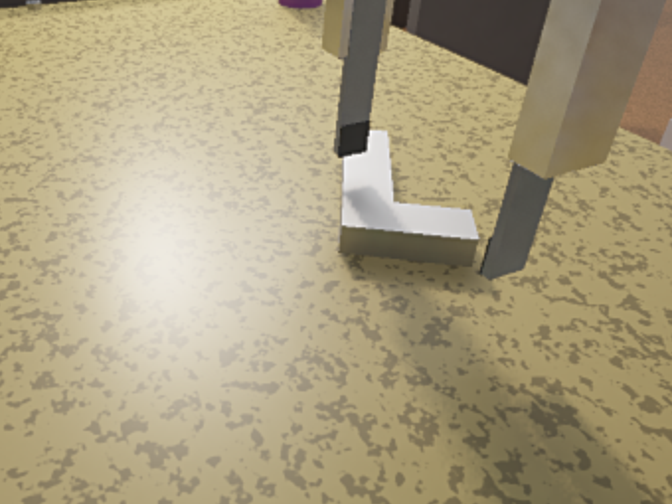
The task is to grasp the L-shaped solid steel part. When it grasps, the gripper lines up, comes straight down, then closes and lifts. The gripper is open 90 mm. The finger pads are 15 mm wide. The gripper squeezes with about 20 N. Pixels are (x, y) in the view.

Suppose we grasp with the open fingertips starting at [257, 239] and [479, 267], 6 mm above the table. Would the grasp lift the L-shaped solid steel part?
No.
